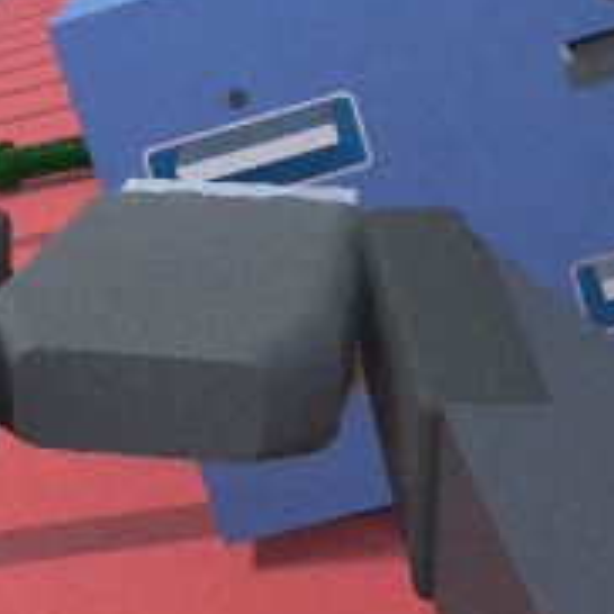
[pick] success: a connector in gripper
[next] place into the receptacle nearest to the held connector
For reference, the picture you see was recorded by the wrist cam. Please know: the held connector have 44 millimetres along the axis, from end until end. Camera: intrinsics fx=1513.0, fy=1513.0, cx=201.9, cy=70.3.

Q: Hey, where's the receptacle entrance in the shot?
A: (256, 157)
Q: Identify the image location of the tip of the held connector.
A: (242, 220)
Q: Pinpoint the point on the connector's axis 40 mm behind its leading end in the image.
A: (149, 384)
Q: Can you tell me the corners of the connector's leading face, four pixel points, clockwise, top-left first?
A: (127, 176), (361, 188), (359, 264), (127, 251)
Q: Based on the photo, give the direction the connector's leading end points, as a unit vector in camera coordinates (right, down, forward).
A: [0.17, -0.16, 0.97]
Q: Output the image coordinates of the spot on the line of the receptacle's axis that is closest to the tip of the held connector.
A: (251, 215)
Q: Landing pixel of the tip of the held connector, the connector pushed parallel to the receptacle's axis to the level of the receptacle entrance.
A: (249, 162)
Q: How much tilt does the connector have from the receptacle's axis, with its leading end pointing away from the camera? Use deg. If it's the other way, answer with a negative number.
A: 3
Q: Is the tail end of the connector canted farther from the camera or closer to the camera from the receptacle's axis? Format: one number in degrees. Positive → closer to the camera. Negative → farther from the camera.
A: 3
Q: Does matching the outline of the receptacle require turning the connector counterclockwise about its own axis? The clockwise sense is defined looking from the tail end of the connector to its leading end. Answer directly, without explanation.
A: yes
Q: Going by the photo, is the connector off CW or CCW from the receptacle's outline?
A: It's off 18° CW.
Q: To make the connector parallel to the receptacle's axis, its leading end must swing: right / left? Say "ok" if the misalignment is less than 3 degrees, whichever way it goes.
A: left
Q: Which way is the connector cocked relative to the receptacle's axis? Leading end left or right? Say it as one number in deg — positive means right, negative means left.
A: 7
